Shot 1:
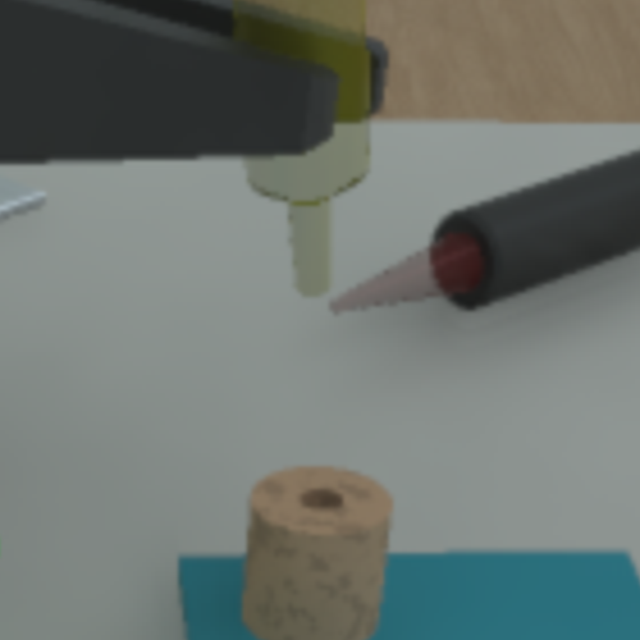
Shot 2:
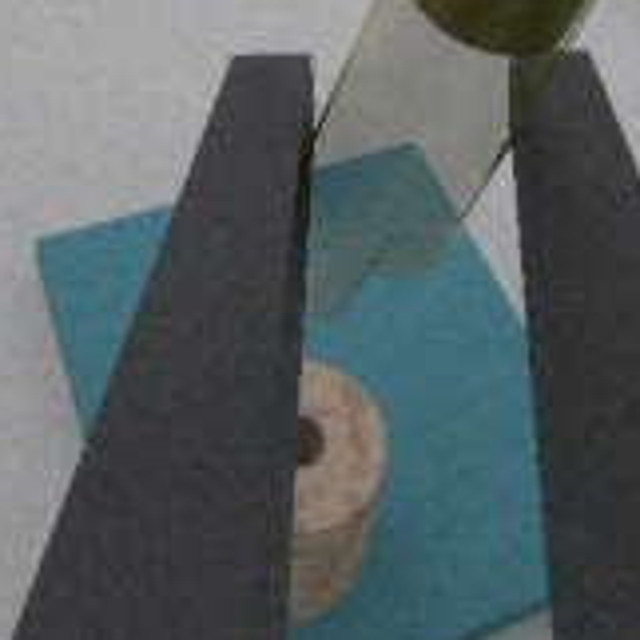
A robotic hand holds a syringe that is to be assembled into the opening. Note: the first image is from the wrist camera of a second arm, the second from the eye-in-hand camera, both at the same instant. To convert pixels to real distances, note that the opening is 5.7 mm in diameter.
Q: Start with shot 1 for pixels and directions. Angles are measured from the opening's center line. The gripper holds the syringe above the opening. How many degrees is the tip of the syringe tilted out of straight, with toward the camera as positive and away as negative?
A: -8.9°
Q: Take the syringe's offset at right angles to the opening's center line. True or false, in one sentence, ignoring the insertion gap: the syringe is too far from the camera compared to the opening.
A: True, it is too far from the camera.
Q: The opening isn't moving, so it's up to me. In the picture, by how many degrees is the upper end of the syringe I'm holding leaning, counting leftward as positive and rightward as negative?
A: 7.1°
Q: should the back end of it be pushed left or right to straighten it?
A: right
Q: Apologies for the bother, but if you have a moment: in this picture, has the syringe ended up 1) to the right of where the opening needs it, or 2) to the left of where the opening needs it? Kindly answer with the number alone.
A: 2
